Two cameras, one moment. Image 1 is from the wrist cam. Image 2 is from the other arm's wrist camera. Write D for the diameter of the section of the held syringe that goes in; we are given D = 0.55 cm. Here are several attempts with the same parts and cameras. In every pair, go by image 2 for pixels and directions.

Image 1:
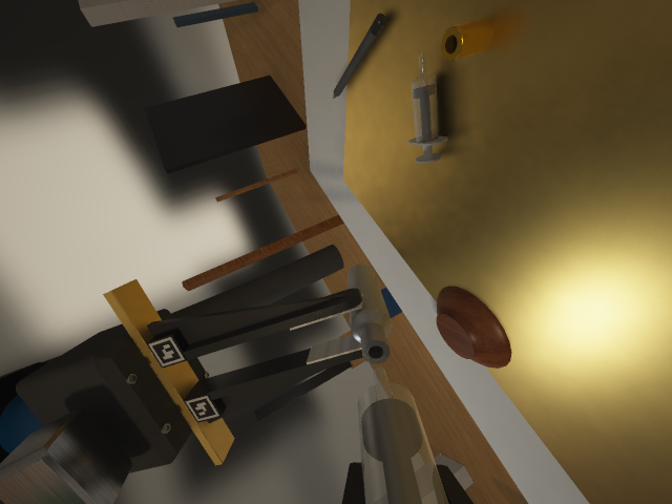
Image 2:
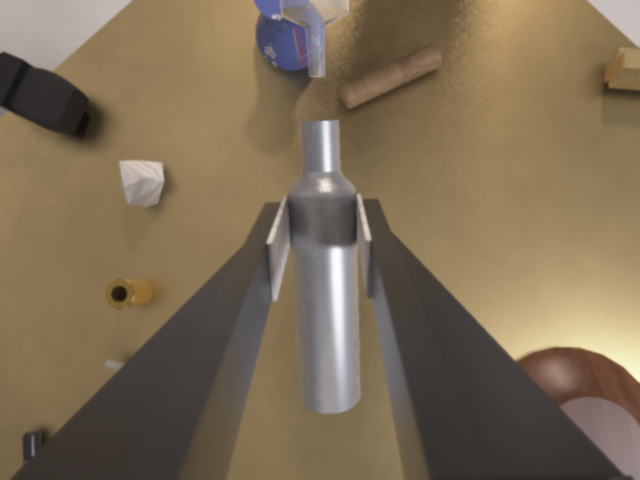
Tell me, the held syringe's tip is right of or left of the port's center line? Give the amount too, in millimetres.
0 mm
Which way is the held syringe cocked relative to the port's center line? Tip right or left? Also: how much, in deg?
0°
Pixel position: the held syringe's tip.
(317, 76)
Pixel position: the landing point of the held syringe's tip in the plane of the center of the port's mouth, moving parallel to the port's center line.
(319, 120)
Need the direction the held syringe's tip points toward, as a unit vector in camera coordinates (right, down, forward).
[0.04, 0.96, 0.27]

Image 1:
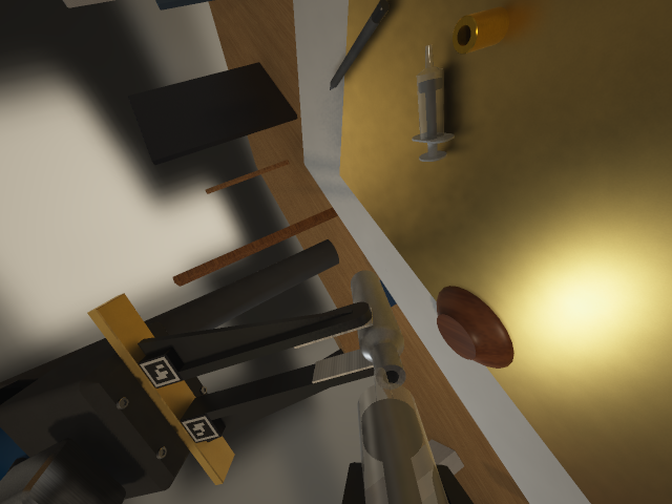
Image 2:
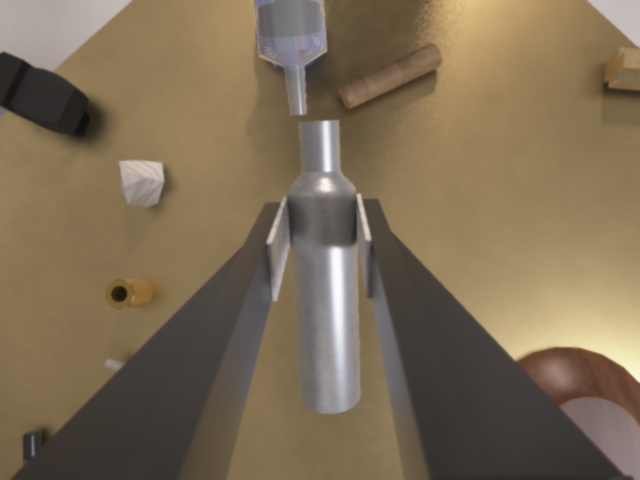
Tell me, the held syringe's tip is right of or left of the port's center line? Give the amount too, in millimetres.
6 mm left
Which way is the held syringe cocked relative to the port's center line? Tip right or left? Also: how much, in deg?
2° right
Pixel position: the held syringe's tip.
(298, 114)
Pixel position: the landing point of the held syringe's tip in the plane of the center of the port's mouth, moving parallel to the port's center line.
(299, 121)
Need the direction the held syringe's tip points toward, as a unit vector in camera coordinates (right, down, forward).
[0.08, 0.96, 0.28]

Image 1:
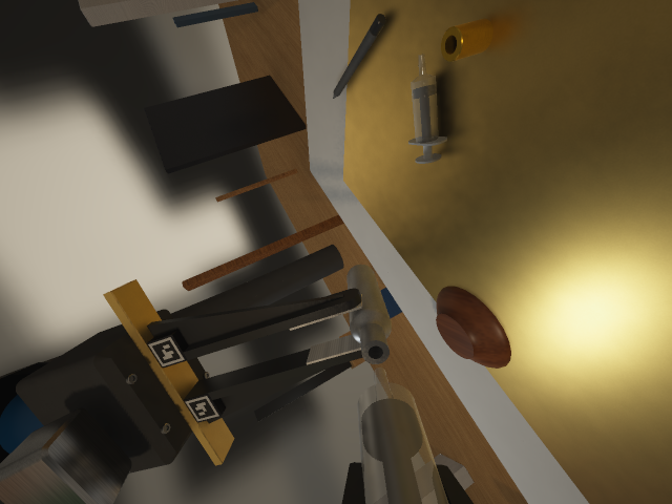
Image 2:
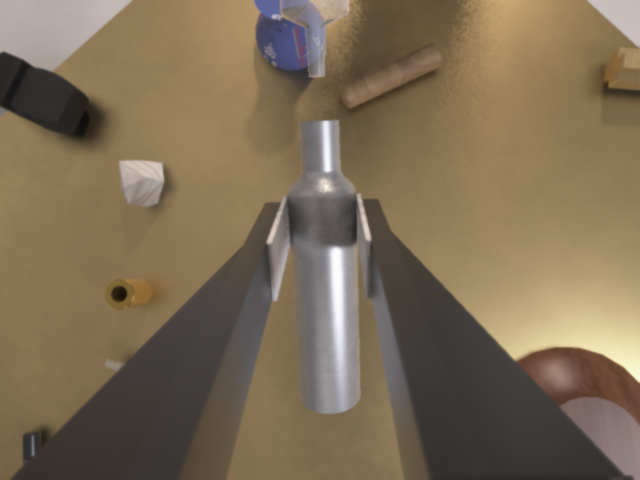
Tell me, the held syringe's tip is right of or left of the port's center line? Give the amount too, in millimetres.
0 mm
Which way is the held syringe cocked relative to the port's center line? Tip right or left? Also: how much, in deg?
0°
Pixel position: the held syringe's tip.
(317, 76)
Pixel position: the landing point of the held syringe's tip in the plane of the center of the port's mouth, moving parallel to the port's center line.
(318, 120)
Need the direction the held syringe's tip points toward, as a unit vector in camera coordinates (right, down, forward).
[0.04, 0.96, 0.27]

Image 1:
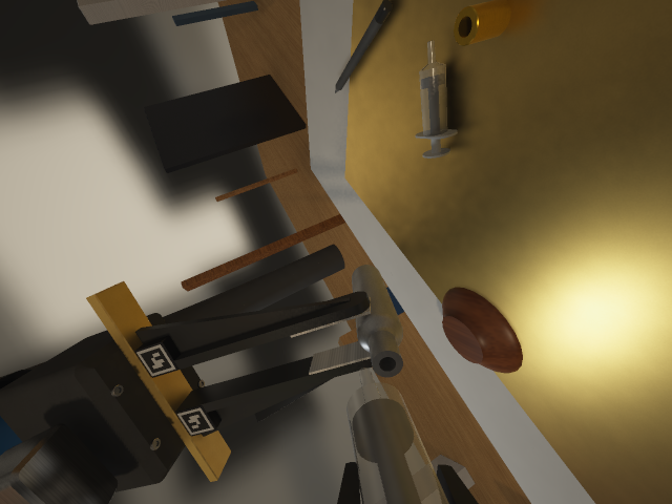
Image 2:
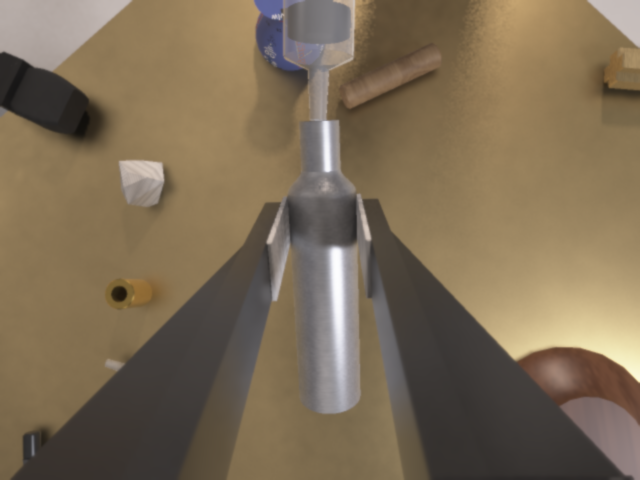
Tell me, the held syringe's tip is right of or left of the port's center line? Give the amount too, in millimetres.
0 mm
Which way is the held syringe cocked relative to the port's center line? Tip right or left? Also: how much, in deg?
3° left
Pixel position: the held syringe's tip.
(317, 120)
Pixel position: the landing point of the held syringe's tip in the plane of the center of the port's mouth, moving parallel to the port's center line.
(318, 121)
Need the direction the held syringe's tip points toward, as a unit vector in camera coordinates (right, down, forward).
[-0.01, 0.99, 0.16]

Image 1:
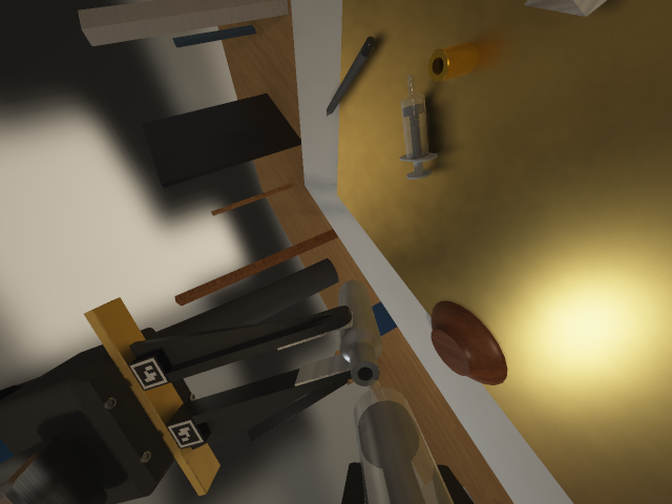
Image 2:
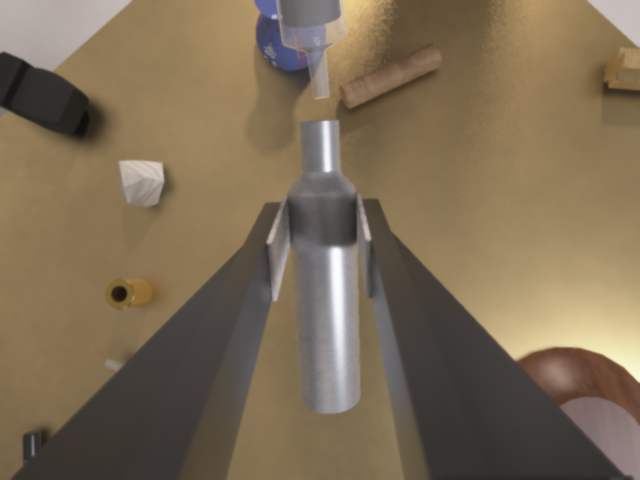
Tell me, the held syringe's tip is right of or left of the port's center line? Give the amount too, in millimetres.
1 mm right
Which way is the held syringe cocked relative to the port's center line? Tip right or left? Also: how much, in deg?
5° right
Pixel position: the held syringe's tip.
(322, 97)
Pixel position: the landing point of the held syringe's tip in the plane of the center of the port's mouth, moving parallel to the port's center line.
(322, 120)
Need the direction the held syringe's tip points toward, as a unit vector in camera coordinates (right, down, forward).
[0.13, 0.97, 0.19]

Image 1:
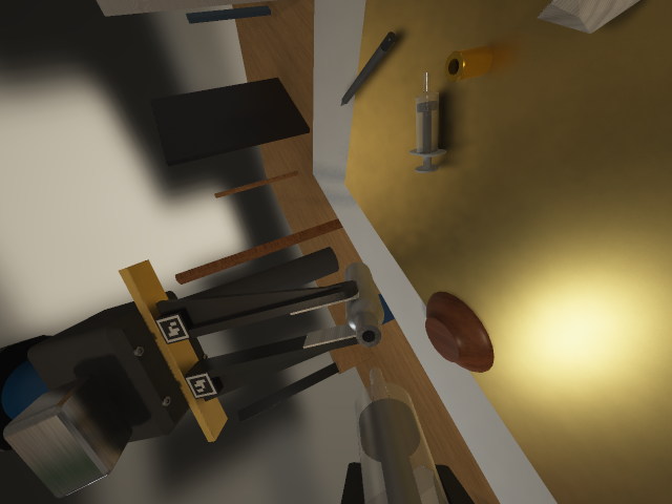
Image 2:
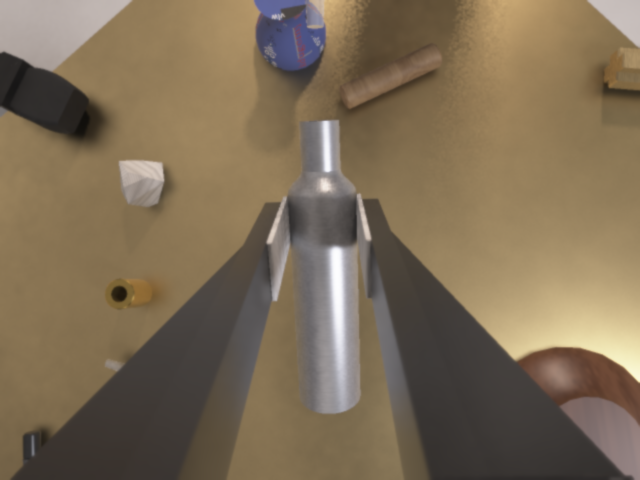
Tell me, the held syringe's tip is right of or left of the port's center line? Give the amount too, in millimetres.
0 mm
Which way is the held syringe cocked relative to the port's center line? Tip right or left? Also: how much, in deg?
2° left
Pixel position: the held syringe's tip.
(315, 26)
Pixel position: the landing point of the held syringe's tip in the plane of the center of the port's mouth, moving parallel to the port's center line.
(318, 120)
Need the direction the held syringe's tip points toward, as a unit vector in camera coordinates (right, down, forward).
[0.01, 0.97, 0.25]
